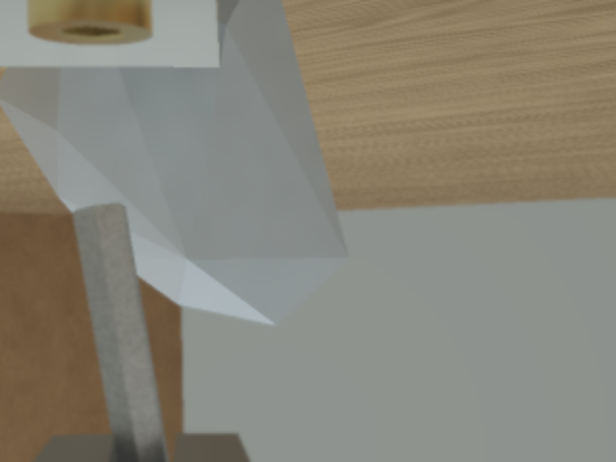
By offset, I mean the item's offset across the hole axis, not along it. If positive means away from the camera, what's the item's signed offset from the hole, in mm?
+1.7 mm

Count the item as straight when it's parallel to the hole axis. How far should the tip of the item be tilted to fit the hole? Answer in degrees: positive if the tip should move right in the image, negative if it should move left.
+9°
